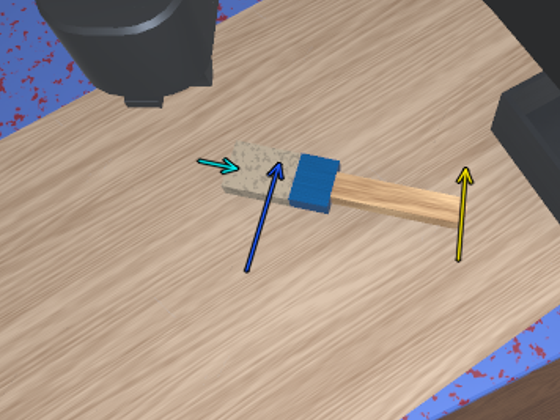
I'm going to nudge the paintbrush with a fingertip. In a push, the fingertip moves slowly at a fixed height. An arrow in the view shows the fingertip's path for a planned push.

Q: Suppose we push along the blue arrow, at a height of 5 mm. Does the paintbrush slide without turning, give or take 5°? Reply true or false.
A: false
